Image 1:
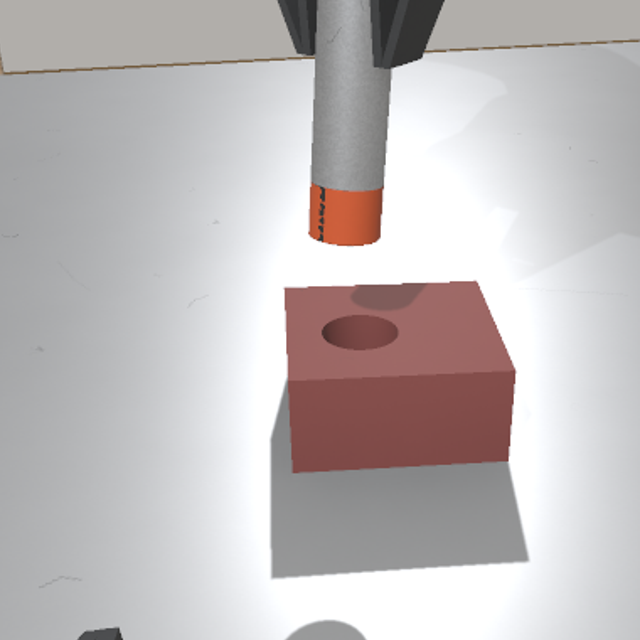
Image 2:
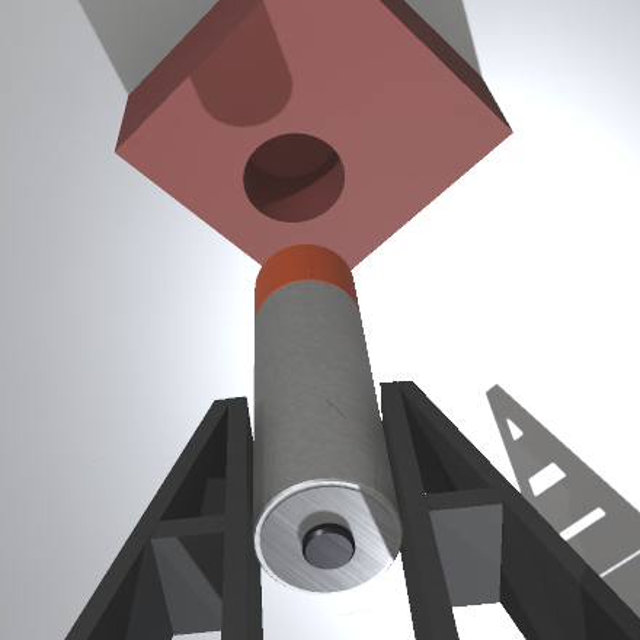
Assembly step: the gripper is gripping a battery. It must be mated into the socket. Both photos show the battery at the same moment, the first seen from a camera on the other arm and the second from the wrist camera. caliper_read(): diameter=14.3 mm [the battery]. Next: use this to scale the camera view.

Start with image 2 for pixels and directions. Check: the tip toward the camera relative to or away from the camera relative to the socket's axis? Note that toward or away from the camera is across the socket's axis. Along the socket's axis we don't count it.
away

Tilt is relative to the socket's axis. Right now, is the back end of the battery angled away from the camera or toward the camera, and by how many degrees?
Toward the camera, 7.0 degrees

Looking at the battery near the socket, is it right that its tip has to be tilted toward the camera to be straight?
Yes

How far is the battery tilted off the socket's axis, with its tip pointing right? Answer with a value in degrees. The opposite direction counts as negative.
+0.4

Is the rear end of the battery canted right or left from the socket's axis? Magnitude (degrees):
0.4 degrees left
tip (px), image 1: [344, 236]
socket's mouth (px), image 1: [360, 331]
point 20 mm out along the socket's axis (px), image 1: [359, 244]
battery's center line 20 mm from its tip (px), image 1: [349, 135]
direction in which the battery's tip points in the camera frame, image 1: [-0.08, 0.91, 0.42]
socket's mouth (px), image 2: [294, 179]
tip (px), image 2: [304, 287]
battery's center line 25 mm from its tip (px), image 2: [314, 388]
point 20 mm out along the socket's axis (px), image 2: [301, 246]
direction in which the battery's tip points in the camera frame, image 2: [-0.03, -0.40, 0.92]
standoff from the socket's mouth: 2.3 cm
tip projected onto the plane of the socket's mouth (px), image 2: [296, 205]
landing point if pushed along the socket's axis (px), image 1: [346, 340]

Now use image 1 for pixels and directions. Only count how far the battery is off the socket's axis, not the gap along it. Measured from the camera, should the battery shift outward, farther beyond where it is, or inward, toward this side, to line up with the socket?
Outward
